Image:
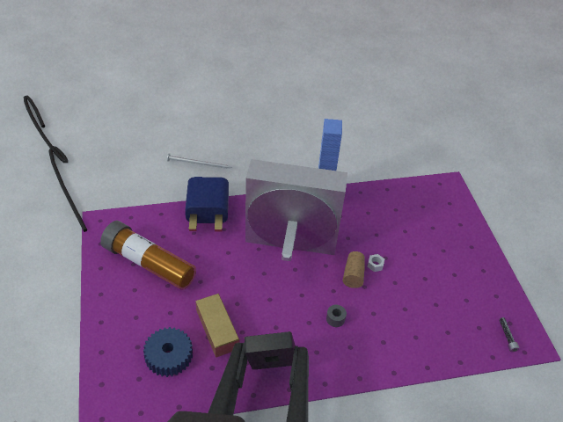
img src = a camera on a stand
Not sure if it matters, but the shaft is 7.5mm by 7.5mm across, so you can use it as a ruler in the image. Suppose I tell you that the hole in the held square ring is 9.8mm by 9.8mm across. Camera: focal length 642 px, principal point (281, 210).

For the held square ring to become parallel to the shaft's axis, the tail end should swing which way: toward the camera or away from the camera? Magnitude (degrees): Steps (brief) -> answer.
If it were straight, the held square ring would be seen about 59° from end-on
It's seen about 67° from end-on
Its tail end leans 67 - 59 = 8° away from the camera, so its leading end points toward the camera
Final answer: toward, 8 degrees

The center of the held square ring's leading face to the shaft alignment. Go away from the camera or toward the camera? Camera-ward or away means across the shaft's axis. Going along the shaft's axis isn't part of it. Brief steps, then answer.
Leading end at (270, 343), shaft at (286, 259)
Gap along the axis ≈ 71.6 mm
Pushed straight on, it lands at (285, 265)
Its miss has a component of 5.9 px away from the camera
Scale that way ≈ 0.78 px/mm
Offset = 5.9 / 0.78 = 7.6 mm
Final answer: toward

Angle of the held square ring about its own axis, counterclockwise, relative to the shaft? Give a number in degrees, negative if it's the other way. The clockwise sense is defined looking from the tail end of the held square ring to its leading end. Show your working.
Across its leading end, its midline runs from (247, 345) to (294, 340)
Matched to the shaft, that would run from (247, 344) to (294, 342)
So it's rolled about 10° counterclockwise
Final answer: 10

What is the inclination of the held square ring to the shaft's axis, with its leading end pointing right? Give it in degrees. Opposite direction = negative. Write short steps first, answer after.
Leading end at (270, 343)
10 mm back along its center line: (271, 356)
If it were straight, that would be at (268, 355)
The difference has a component of 3.2 px right
At about 1.42 px/mm, that's 3.2 / 1.42 = 2.3 mm
Its tail end leans asin(2.3 / 10) = 13° that way, so its leading end points left
Final answer: -13
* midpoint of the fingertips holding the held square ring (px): (271, 348)
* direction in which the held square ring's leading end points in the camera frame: [-0.06, -0.82, 0.57]
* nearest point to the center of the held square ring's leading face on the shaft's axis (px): (271, 337)
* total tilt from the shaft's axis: 15 degrees
